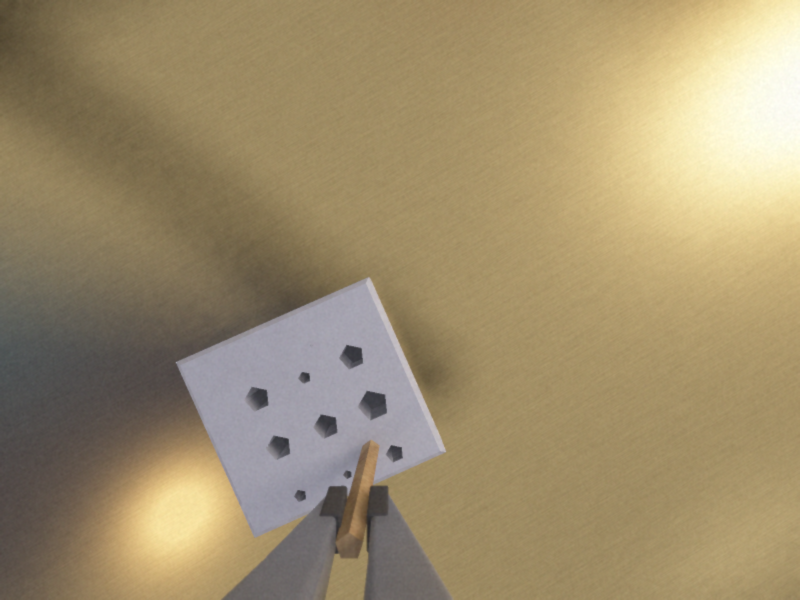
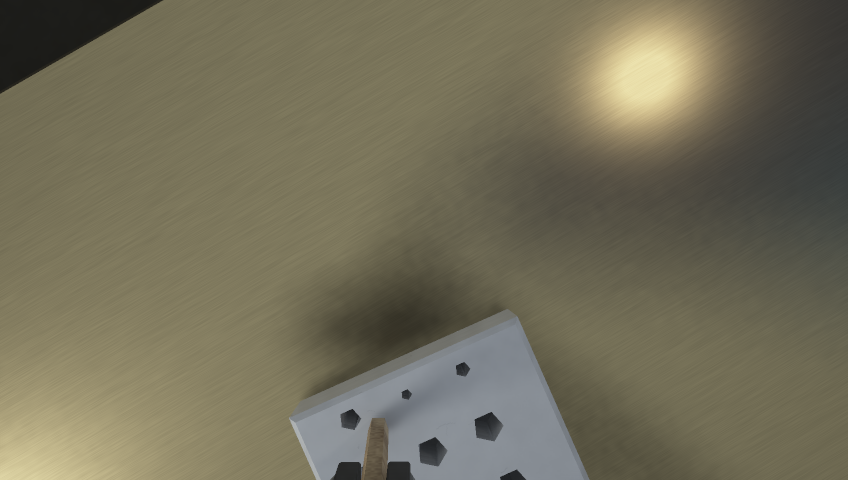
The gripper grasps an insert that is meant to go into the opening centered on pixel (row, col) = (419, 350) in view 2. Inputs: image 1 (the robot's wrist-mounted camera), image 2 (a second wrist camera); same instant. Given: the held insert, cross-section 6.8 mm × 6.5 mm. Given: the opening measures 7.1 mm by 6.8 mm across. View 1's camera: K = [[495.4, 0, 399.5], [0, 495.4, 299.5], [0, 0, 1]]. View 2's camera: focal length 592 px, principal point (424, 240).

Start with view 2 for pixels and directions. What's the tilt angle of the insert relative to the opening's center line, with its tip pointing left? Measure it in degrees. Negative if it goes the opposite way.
1
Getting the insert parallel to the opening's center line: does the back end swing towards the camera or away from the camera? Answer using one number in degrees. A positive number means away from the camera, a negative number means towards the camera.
1
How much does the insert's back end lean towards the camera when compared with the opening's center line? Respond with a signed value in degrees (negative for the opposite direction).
1
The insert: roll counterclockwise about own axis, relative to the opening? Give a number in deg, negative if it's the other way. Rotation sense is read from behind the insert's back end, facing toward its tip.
-24
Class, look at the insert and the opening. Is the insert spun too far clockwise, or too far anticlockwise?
clockwise
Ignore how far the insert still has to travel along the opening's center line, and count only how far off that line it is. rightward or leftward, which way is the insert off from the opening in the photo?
rightward
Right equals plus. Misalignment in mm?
9.7 mm
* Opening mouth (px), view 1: (394, 453)
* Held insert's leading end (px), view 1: (371, 448)
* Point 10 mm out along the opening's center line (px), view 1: (395, 461)
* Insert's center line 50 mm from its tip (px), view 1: (359, 501)
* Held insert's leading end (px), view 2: (378, 426)
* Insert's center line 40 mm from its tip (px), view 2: (374, 472)
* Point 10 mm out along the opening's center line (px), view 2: (346, 429)
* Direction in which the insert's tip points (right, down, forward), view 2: [-0.05, 0.01, 1.00]
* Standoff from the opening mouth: 0.3 mm
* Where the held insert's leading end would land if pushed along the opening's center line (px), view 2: (378, 426)
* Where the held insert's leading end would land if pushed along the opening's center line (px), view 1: (371, 448)
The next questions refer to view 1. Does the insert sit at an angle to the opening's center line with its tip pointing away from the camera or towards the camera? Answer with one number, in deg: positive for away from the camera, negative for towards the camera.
-1
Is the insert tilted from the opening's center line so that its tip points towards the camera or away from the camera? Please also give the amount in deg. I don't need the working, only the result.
Towards, 1°
